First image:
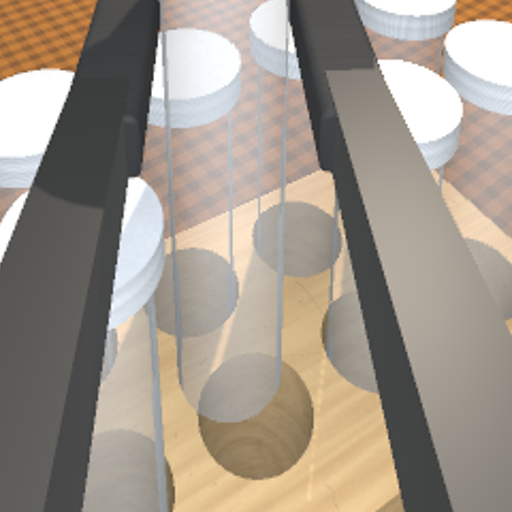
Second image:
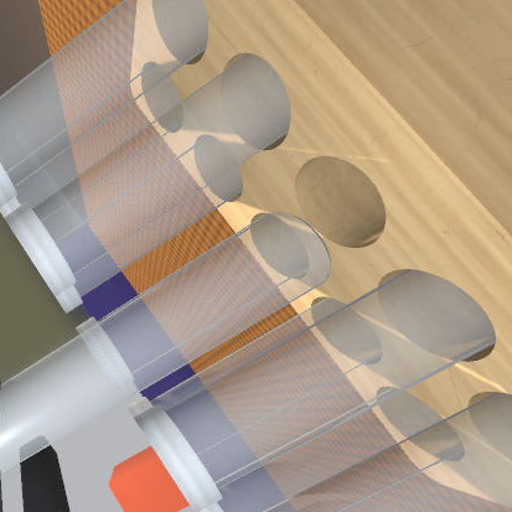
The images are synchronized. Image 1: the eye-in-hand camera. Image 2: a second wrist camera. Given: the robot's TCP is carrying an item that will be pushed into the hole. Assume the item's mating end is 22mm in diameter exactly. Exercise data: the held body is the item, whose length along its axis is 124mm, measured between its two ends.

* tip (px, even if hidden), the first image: [229, 369]
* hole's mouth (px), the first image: [255, 411]
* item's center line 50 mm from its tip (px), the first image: [227, 183]
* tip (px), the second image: [297, 247]
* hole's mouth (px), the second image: [335, 203]
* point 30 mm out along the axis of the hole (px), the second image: [223, 273]
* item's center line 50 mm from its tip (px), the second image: [127, 351]
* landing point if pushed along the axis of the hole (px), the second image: [336, 223]
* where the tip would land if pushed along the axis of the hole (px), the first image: [230, 402]
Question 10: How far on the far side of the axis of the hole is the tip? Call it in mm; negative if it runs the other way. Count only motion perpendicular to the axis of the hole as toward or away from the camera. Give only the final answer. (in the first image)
+1.7
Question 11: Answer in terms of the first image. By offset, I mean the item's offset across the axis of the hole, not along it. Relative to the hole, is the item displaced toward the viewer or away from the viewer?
Away from the viewer
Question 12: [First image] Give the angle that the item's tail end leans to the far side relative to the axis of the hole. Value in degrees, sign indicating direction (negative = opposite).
0.0
